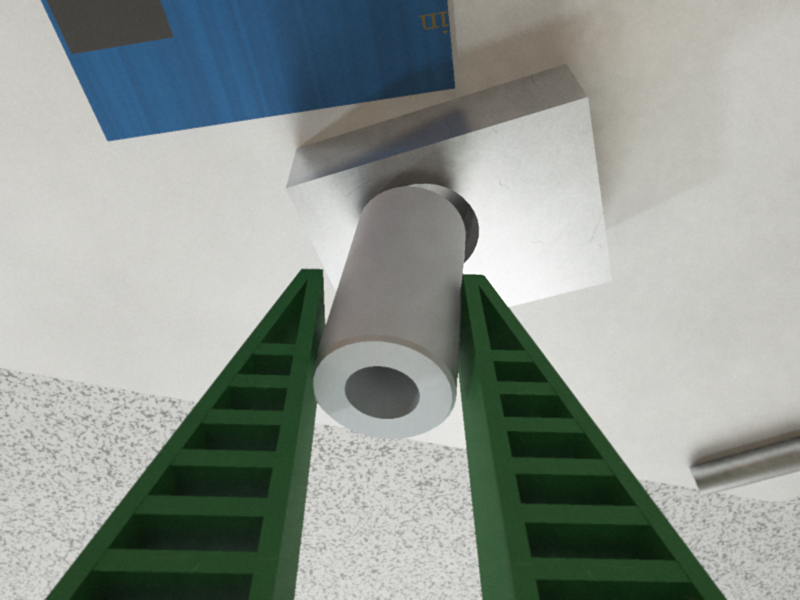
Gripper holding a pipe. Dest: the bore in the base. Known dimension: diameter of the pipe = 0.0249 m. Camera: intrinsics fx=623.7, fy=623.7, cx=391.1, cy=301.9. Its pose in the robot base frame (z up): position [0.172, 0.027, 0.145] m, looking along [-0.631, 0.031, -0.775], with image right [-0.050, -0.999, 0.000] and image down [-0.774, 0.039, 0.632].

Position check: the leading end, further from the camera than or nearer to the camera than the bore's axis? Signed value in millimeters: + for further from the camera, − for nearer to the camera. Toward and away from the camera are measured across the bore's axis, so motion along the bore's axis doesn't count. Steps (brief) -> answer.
Leading end at (410, 235), bore at (421, 235)
Gap along the axis ≈ 4.1 mm
Pushed straight in, it lands at (410, 225)
Its miss has a component of 10.3 px nearer to the camera
Scale that way ≈ 3.59 px/mm
Offset = 10.3 / 3.59 = 2.9 mm
Final answer: -2.9

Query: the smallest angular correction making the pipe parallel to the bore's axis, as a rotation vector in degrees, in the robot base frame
[7, -1, 0]

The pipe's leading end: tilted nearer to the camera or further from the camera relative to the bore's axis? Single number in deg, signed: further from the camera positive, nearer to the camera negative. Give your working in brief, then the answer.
Leading end at (410, 235)
30 mm back along its center line: (395, 318)
If it were straight, that would be at (414, 321)
The difference has a component of 2.5 px nearer to the camera
At about 3.95 px/mm, that's 2.5 / 3.95 = 0.6 mm
Its tail end leans asin(0.6 / 30) = 1° that way, so its leading end points further from the camera
Final answer: 1

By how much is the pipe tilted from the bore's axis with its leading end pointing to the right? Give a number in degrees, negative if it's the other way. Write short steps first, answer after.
Leading end at (410, 235)
30 mm back along its center line: (395, 318)
If it were straight, that would be at (414, 321)
The difference has a component of 18.8 px to the left
At about 5.21 px/mm, that's 18.8 / 5.21 = 3.6 mm
Its tail end leans asin(3.6 / 30) = 7° that way, so its leading end points to the right
Final answer: 7

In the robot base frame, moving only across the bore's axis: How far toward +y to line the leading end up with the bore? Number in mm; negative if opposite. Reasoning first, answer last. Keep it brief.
Move to the right ≈ 2.6 mm, along [0.02, -1.00, 0.00]
Move further from the camera ≈ 2.9 mm, along [-1.00, -0.02, 0.00]
y: 2.6 × -1.0 + 2.9 × -0.02 = -2.7 mm
Final answer: -2.7

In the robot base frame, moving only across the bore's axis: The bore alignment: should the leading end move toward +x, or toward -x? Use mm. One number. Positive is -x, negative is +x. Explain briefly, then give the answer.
Move to the right ≈ 2.6 mm, along [0.02, -1.00, 0.00]
Move further from the camera ≈ 2.9 mm, along [-1.00, -0.02, 0.00]
x: 2.6 × 0.02 + 2.9 × -1.0 = -2.8 mm
Final answer: 2.8
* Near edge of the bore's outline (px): (419, 183)
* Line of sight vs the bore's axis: 33 deg
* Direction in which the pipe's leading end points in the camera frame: [0.12, -0.62, 0.78]
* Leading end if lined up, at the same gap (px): (422, 244)
